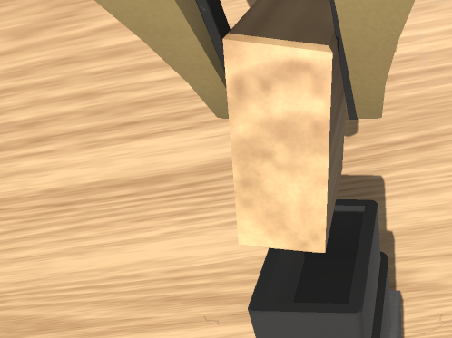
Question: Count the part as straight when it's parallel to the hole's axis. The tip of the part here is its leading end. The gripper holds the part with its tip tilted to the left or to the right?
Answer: The tip is tilted to the left.
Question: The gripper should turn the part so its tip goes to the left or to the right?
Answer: So the tip goes to the right.
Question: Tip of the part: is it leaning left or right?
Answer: Left.
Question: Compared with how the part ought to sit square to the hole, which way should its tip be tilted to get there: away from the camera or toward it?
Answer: Away from the camera
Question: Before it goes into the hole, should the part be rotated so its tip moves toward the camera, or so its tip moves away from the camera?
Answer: It should be rotated so its tip moves away from the camera.
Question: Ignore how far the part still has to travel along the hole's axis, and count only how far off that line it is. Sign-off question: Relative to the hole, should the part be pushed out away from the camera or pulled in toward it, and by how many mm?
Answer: Out away from the camera, 0.7 mm
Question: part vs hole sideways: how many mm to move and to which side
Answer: 3.2 mm, right
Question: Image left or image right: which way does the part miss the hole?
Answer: Image left
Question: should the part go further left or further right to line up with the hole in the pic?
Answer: further right
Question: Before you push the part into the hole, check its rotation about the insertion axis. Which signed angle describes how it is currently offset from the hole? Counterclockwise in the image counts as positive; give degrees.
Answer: +1.9°
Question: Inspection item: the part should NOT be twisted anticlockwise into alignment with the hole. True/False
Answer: True
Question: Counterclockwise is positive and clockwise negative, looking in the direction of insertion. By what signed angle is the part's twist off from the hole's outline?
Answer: +1.9°
